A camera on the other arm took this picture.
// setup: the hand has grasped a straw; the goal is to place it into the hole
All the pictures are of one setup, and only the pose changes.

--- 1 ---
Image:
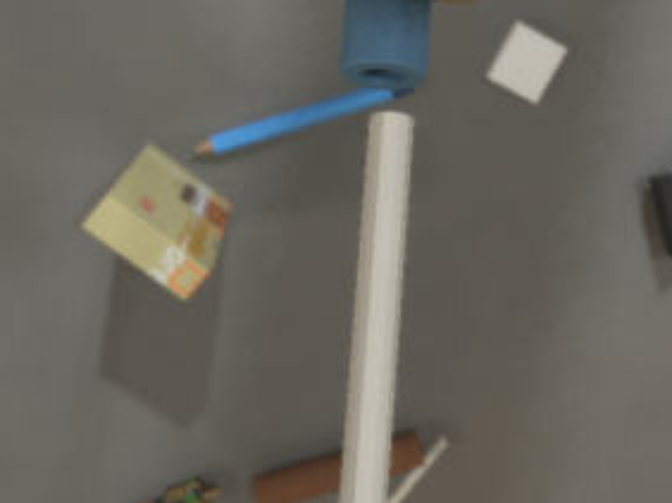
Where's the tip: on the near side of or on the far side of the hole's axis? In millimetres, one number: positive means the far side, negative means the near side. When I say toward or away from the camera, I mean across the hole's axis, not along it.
-2.6
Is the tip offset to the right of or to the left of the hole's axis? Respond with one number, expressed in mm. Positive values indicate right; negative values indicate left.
1.5
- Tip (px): (391, 118)
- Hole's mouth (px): (382, 77)
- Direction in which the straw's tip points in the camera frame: [0.07, -0.98, 0.17]

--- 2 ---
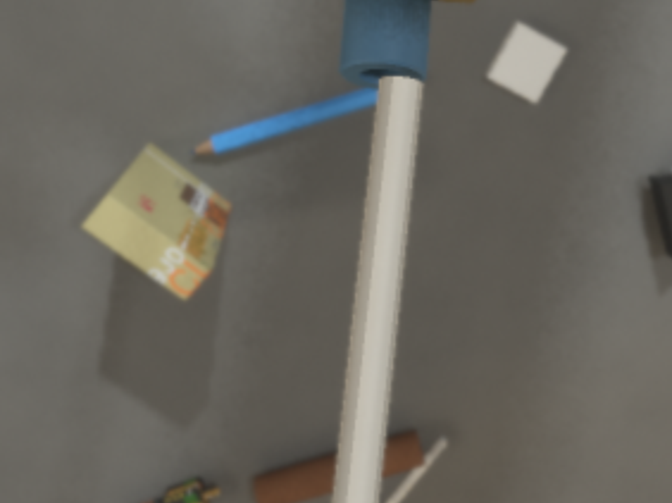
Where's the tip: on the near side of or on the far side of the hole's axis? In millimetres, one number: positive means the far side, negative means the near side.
-4.6
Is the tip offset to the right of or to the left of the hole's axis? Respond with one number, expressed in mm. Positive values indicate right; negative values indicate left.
2.3
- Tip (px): (401, 82)
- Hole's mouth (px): (382, 77)
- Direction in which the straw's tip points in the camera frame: [0.11, -0.99, 0.10]

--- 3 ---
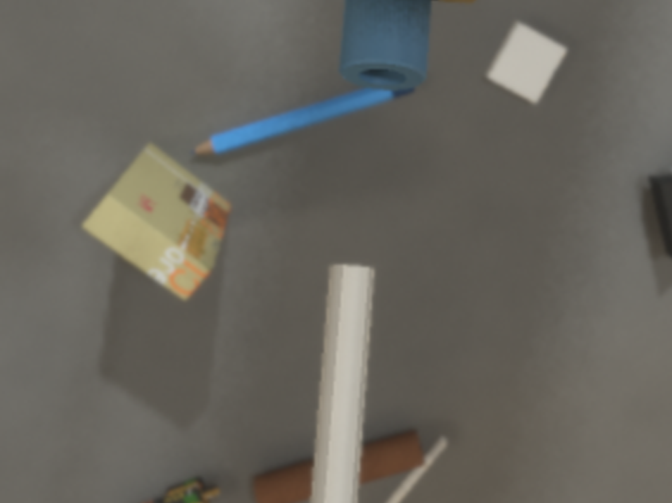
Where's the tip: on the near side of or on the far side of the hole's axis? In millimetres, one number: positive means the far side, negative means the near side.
-0.8
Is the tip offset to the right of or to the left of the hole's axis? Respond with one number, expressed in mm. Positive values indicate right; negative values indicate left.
-1.9
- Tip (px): (352, 267)
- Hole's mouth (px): (382, 77)
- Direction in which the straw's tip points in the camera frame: [0.07, -0.98, 0.18]

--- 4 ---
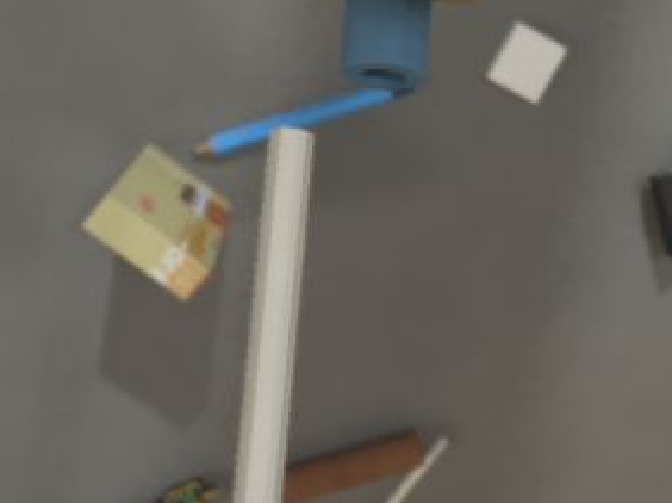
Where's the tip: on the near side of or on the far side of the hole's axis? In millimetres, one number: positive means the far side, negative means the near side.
-3.0
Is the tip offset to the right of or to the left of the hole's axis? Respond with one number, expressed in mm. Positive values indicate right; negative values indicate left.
-10.5
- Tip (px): (291, 133)
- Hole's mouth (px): (382, 77)
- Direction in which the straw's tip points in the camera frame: [0.07, -0.98, 0.18]

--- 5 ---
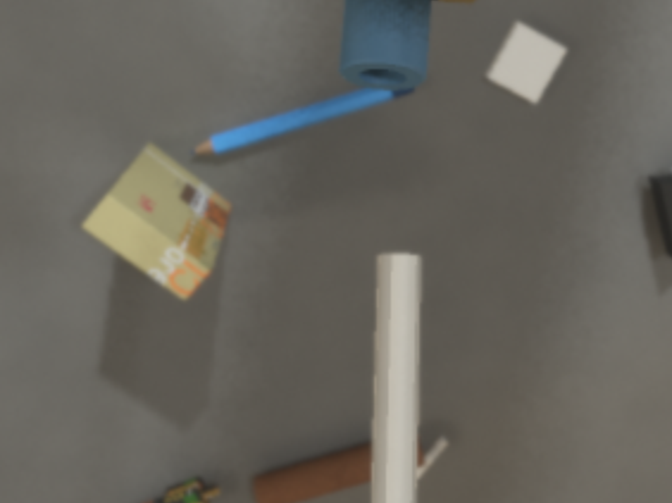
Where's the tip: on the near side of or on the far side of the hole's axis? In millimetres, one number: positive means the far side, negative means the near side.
0.4
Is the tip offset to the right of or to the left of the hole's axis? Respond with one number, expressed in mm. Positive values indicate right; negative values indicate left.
3.7
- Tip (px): (399, 255)
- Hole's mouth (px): (382, 77)
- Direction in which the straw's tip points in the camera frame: [0.02, -0.99, 0.15]

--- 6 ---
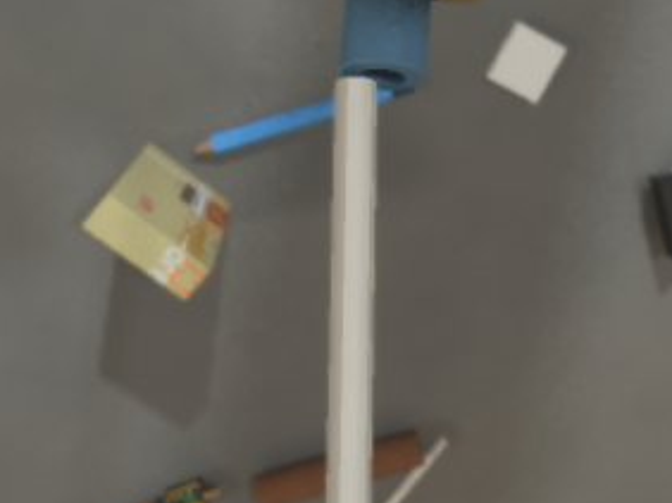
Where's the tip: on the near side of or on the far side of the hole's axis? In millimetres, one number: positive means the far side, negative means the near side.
1.3
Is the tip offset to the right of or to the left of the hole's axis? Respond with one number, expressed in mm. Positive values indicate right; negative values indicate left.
-3.3
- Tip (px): (356, 83)
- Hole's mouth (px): (382, 77)
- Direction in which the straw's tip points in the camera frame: [0.01, -0.99, 0.14]

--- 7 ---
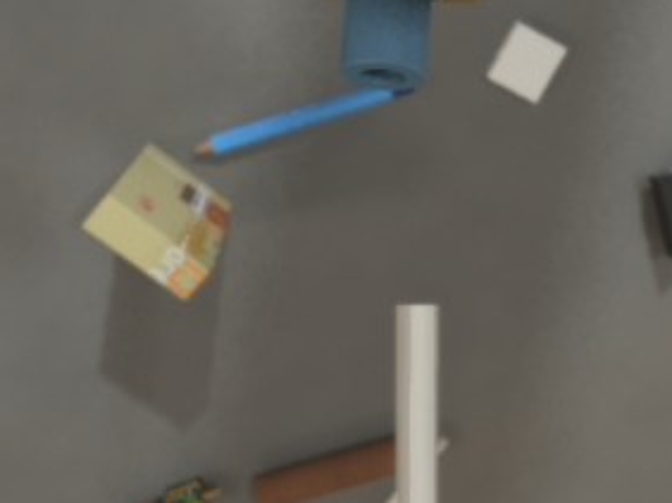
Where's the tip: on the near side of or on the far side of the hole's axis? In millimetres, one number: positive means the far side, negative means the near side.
8.0
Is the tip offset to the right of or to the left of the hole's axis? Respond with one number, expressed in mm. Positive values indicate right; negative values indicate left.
6.5
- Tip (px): (417, 305)
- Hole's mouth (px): (382, 77)
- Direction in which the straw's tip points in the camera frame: [0.01, -0.99, 0.13]

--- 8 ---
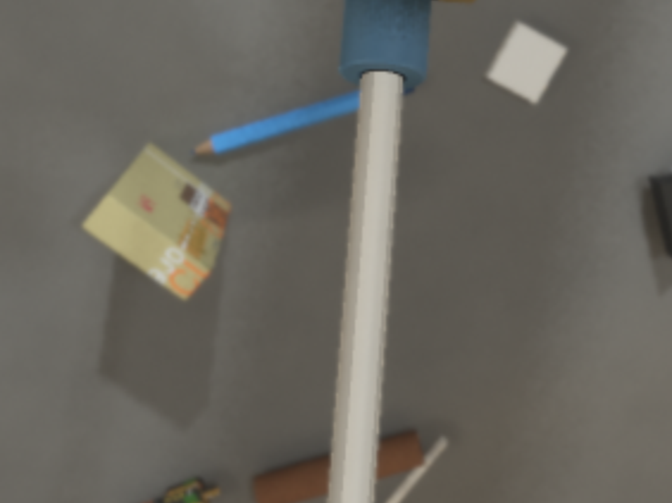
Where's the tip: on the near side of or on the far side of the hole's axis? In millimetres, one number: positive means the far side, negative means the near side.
0.0
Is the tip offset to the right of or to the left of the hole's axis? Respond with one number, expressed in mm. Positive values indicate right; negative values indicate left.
0.0
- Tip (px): (382, 78)
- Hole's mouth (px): (382, 77)
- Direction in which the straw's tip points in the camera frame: [0.07, -0.98, 0.18]
